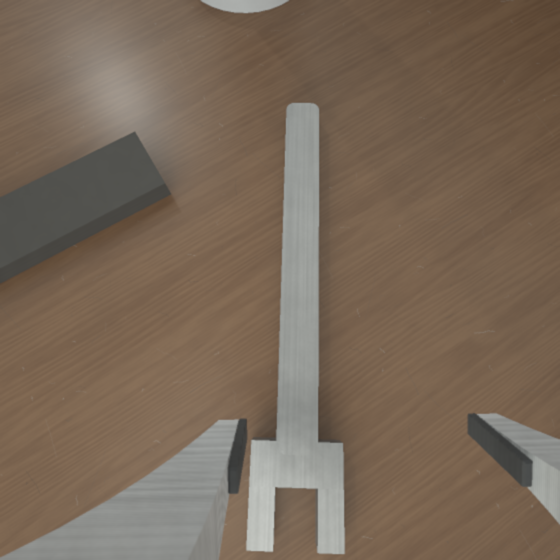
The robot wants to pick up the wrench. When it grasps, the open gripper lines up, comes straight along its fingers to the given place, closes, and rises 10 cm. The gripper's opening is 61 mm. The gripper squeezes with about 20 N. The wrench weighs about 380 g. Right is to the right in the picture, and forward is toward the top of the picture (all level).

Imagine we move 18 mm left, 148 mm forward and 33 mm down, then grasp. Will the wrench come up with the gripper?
No.
